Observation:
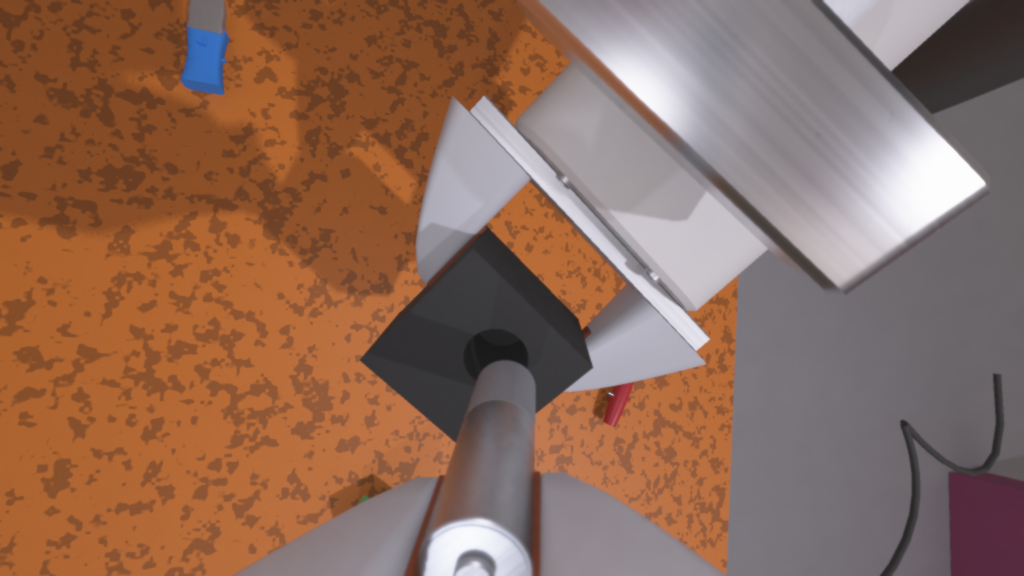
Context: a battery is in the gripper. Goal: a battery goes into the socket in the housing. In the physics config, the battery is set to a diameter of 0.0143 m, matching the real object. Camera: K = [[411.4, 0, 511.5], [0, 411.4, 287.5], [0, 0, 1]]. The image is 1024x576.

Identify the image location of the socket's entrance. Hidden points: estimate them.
(495, 359)

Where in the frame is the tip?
(505, 387)

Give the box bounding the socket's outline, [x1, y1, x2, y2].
[463, 329, 528, 387]

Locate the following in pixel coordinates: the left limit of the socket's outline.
(463, 354)

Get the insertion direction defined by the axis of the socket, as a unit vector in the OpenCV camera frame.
[0.04, -0.30, 0.95]

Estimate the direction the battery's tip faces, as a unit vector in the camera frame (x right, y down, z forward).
[0.06, -0.21, 0.98]

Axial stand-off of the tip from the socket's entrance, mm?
9.0 mm

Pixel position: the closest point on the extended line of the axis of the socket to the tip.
(493, 376)

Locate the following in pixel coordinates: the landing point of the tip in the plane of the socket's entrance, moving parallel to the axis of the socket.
(507, 369)

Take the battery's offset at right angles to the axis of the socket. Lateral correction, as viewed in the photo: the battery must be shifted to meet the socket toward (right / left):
Left

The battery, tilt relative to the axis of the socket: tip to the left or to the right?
right

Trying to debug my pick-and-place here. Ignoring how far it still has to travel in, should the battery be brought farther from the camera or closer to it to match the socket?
Closer

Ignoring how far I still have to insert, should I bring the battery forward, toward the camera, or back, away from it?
I should bring it forward.

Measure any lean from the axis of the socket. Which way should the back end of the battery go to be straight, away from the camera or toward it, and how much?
Away from the camera, 5.2 degrees.

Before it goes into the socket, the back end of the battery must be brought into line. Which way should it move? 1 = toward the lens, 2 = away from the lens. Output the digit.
2

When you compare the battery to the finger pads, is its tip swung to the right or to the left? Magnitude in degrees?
0.0 degrees
